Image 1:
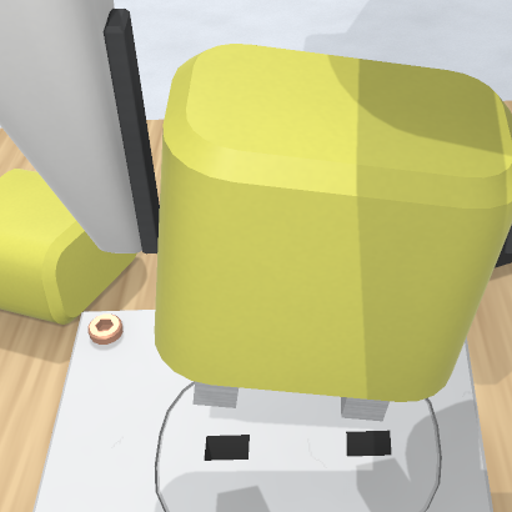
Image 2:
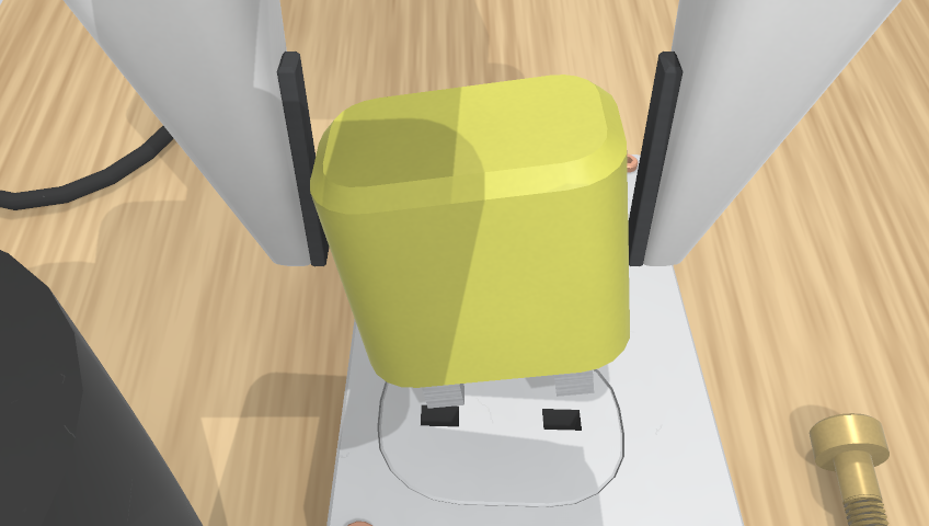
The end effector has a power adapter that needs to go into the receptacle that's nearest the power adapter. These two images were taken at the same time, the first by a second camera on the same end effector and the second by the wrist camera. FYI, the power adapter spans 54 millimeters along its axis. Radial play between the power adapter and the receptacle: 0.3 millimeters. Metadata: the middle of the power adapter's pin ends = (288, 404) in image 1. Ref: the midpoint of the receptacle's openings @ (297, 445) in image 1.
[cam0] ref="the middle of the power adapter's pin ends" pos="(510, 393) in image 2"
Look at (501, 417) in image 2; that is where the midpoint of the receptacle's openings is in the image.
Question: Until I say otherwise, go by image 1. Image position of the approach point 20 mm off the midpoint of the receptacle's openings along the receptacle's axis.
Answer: (288, 363)
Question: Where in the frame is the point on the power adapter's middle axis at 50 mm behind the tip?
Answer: (345, 138)
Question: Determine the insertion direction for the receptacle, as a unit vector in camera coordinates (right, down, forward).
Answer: [0.05, 0.72, 0.69]
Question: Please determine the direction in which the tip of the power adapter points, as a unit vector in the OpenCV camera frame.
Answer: [-0.15, 0.71, 0.69]
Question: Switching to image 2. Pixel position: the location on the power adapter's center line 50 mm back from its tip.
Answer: (467, 156)
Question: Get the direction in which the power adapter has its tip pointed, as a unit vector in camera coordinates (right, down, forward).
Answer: [0.15, 0.73, 0.67]
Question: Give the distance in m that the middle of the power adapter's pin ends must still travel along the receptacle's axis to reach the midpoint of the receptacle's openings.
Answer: 0.0088 m
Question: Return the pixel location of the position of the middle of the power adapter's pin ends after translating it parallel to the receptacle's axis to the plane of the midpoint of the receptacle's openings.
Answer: (505, 423)
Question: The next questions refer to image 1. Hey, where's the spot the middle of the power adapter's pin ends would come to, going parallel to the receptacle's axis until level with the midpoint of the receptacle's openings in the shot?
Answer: (292, 438)
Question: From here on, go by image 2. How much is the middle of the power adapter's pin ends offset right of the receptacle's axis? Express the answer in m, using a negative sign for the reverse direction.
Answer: 0.0010
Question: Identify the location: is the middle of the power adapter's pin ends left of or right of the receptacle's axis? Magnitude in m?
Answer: Right, 0.0010 m
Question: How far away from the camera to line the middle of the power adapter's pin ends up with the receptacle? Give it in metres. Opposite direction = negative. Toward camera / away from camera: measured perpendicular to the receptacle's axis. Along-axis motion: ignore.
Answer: 0.0012
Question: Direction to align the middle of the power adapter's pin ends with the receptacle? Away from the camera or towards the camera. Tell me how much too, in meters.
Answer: Away, 0.0012 m
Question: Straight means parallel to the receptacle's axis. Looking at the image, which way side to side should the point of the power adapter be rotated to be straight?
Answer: Left
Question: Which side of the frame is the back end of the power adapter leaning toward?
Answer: Left
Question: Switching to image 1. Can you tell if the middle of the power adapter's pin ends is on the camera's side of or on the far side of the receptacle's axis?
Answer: Far side
